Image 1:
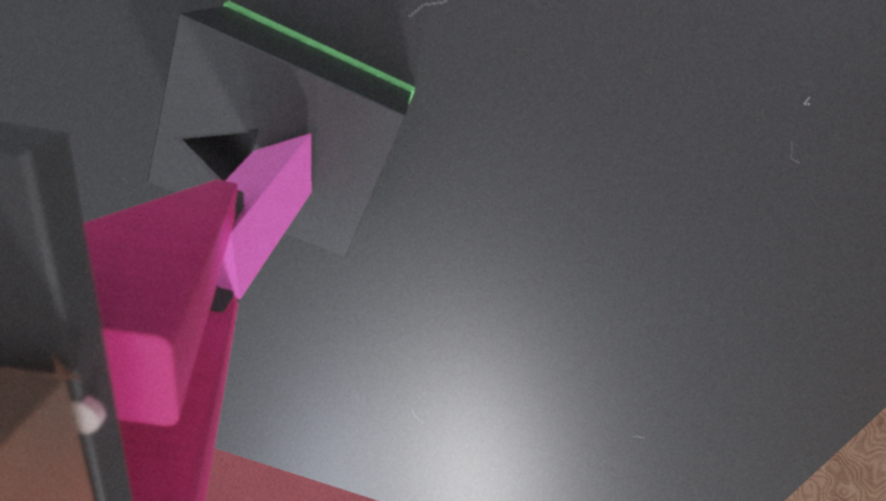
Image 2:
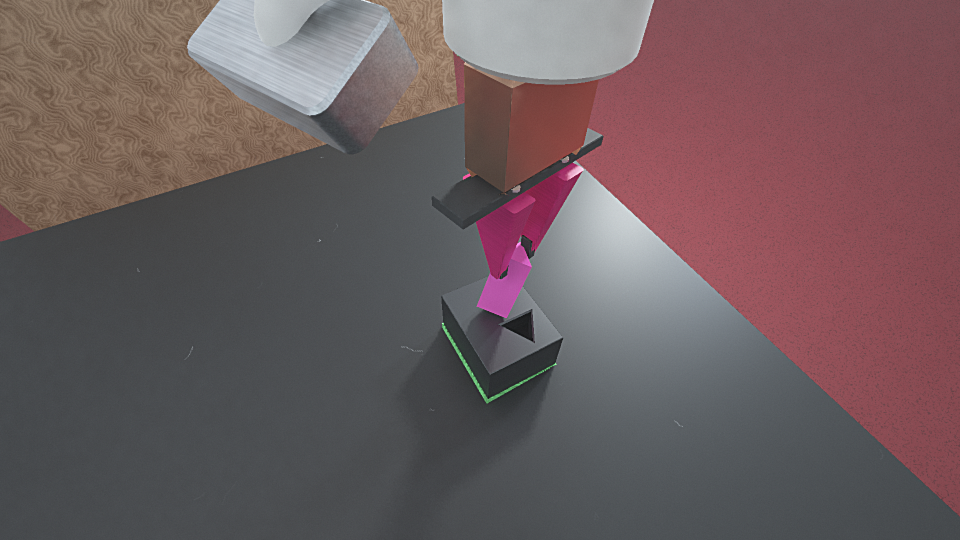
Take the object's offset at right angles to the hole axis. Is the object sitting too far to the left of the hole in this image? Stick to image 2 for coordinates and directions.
Yes
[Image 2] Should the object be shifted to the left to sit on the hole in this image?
No
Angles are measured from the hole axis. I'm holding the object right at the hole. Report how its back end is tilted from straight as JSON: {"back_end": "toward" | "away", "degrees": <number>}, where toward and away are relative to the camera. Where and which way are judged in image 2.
{"back_end": "away", "degrees": 5}
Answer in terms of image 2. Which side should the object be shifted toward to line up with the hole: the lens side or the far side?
the lens side
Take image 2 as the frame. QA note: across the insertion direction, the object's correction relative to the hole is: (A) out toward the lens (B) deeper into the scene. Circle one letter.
A
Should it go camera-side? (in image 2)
Yes.
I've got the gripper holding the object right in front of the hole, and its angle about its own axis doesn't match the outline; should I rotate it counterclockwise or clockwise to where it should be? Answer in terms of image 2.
Rotate it 14° clockwise.
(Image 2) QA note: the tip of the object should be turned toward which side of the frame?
Right
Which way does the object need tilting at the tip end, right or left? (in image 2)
Right
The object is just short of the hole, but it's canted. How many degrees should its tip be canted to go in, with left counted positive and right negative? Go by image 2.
-13°
